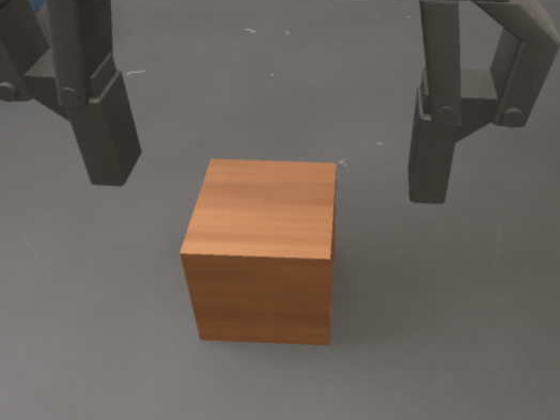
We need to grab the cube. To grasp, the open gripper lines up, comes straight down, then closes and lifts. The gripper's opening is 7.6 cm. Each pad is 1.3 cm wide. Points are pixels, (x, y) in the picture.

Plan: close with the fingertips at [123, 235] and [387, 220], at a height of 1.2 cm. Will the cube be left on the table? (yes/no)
no
